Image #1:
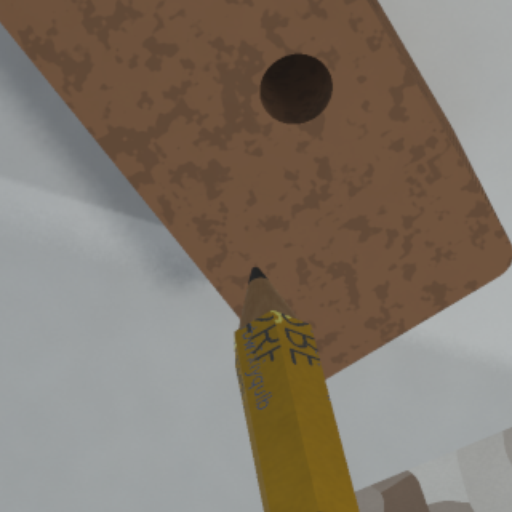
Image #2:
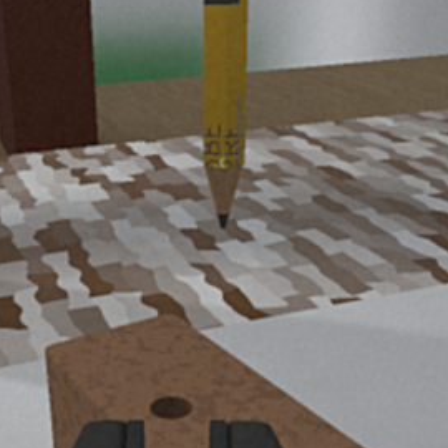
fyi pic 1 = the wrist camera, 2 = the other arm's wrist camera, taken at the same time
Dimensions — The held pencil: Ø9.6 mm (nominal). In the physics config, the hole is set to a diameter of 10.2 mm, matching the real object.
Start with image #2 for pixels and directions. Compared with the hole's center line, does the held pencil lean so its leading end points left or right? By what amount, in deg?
0 deg

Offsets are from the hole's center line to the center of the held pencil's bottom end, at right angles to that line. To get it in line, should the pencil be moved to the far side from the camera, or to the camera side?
To the camera side, 0.9 mm.

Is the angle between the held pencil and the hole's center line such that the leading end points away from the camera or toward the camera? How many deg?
Toward, 4 deg

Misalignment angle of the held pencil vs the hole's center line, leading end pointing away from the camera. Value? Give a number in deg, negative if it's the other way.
-4
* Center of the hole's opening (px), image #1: [296, 89]
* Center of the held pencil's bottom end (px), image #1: [255, 270]
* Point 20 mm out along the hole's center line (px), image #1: [320, 159]
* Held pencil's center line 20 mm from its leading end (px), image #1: [281, 382]
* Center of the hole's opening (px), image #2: [171, 407]
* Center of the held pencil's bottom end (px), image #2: [222, 228]
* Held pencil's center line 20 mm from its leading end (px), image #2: [223, 132]
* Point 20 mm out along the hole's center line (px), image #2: [169, 330]
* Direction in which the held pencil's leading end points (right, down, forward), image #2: [0.03, 0.92, 0.38]
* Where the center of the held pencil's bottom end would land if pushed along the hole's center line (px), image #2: [221, 405]
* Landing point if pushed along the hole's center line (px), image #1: [212, 100]
